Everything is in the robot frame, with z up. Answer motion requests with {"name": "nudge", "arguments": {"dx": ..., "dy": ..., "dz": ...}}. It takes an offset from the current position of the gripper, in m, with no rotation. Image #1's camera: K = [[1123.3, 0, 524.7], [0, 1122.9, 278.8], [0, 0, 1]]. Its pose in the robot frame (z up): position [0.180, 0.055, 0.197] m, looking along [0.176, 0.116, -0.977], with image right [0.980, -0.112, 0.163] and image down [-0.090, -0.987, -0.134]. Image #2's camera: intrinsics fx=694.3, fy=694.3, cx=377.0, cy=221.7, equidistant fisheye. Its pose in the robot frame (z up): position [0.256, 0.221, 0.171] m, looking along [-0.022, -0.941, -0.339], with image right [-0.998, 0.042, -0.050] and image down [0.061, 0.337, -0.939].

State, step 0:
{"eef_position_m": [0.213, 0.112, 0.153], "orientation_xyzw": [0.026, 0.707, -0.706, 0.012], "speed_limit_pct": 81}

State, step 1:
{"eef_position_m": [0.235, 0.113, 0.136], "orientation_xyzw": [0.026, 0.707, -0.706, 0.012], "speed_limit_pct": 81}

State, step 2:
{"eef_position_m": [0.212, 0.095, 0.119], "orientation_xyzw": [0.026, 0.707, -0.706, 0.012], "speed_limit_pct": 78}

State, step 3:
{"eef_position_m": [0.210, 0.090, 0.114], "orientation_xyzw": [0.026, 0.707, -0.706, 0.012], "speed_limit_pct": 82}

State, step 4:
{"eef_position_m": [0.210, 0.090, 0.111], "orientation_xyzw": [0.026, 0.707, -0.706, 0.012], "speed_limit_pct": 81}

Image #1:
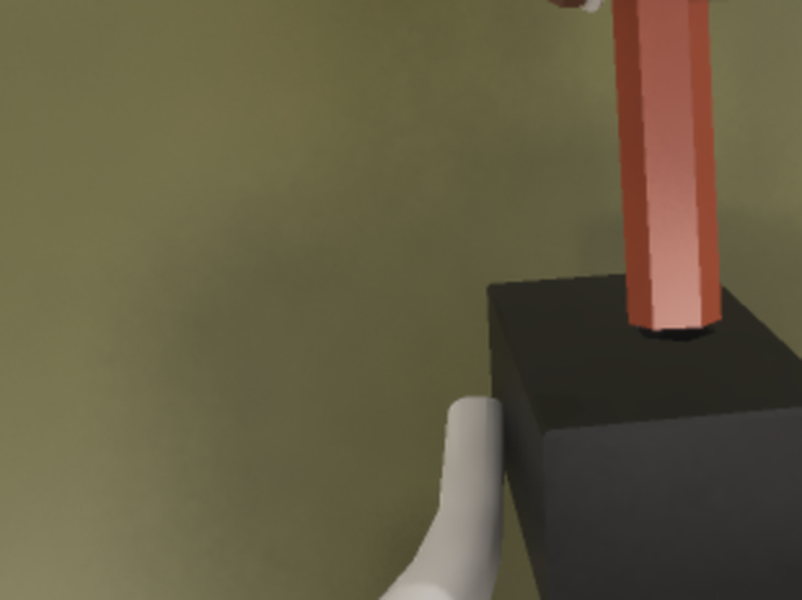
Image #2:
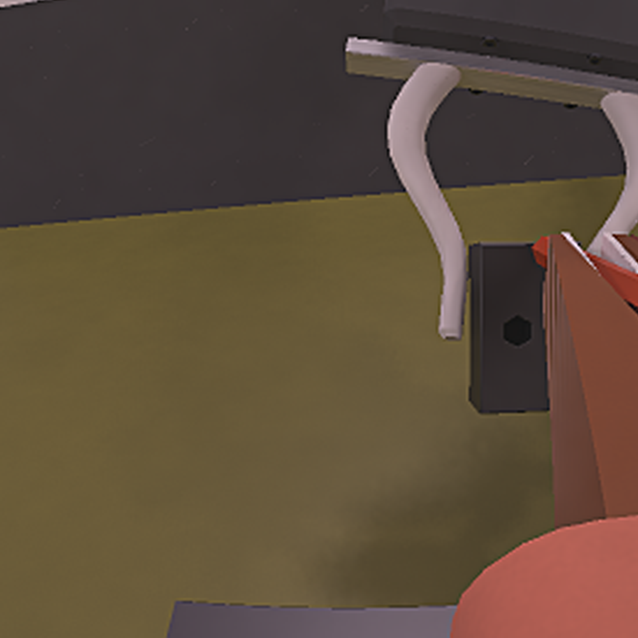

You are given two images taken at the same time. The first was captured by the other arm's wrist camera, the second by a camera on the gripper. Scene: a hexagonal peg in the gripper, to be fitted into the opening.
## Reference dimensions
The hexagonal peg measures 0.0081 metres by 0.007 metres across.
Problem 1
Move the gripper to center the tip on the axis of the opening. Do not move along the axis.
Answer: {"name": "nudge", "arguments": {"dx": 0.007, "dy": 0.008, "dz": -0.019}}
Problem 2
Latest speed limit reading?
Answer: 81%
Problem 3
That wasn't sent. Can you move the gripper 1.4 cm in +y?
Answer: {"name": "nudge", "arguments": {"dx": 0.000, "dy": 0.014, "dz": 0.000}}
